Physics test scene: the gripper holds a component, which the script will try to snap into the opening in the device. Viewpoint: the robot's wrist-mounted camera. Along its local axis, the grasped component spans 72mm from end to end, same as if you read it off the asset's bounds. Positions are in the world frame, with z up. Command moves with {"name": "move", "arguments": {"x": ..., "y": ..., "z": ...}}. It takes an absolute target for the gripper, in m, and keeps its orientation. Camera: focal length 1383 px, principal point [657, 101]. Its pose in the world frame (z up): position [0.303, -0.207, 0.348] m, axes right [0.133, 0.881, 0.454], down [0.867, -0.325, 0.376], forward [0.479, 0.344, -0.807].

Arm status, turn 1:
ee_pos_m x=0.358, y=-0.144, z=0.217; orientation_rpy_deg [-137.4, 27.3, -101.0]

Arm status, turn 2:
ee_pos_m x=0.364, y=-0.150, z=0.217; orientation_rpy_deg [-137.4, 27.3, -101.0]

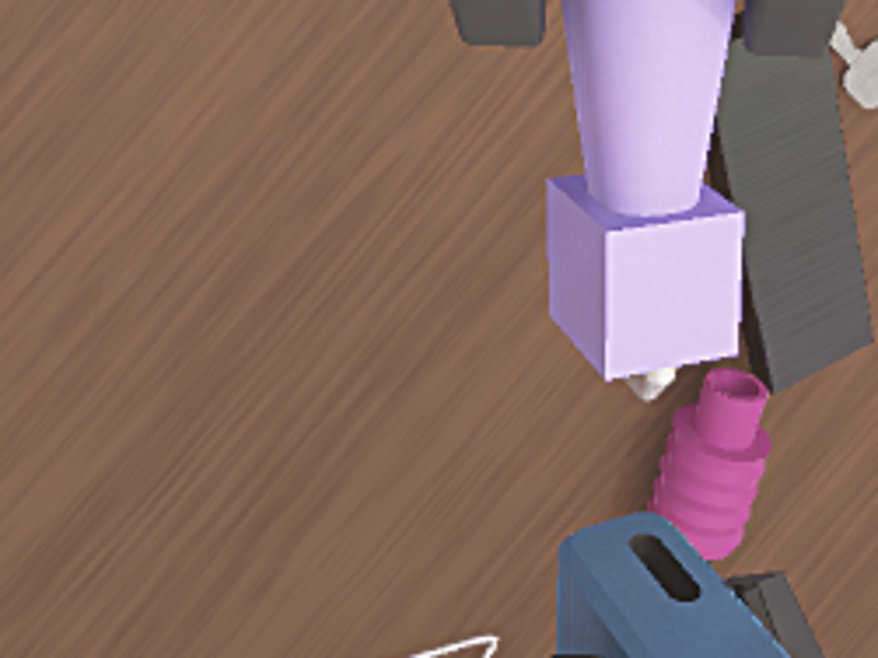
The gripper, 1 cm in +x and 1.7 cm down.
{"name": "move", "arguments": {"x": 0.374, "y": -0.150, "z": 0.200}}

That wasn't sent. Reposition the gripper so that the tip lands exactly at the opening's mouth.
{"name": "move", "arguments": {"x": 0.390, "y": -0.152, "z": 0.220}}

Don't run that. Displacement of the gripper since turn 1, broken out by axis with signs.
x=0.006, y=-0.006, z=0.000
